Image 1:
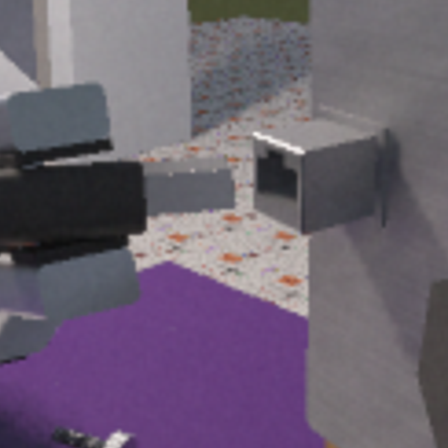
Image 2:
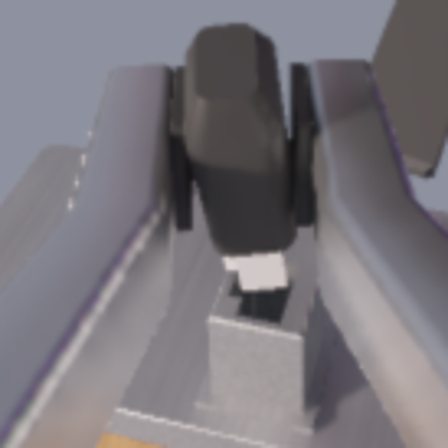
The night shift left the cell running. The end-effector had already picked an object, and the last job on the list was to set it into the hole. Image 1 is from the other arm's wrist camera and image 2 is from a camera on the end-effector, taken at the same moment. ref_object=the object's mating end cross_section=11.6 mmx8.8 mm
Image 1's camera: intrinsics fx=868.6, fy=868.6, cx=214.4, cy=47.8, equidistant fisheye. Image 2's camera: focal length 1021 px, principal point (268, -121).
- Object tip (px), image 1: (227, 188)
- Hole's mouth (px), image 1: (276, 182)
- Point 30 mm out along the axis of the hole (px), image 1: (118, 216)
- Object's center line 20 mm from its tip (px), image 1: (109, 197)
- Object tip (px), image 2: (262, 252)
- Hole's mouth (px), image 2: (268, 289)
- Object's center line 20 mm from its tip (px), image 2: (248, 179)
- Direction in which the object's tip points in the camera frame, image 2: [0.10, 0.75, 0.66]
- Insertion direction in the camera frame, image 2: [0.01, 0.91, 0.41]
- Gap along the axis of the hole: 9 mm
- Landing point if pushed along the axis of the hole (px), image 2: (263, 296)
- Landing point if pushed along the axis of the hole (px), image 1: (270, 178)
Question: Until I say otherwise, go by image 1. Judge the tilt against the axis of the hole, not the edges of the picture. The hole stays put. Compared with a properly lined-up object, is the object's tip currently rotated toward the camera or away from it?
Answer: The tip is rotated 17° toward the camera.
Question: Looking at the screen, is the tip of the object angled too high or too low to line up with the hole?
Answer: Too low
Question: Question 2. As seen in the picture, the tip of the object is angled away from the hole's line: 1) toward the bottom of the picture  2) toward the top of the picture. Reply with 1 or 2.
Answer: 1
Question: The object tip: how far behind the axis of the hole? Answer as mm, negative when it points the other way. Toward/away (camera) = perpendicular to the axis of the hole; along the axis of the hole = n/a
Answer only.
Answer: 1
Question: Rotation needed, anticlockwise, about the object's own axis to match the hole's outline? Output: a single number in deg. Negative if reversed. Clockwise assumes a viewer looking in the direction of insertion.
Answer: -17
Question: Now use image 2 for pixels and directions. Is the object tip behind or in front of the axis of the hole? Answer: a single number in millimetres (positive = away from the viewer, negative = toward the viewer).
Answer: -1
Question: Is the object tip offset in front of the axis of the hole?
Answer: Yes
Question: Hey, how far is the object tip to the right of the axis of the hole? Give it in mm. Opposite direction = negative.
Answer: -1
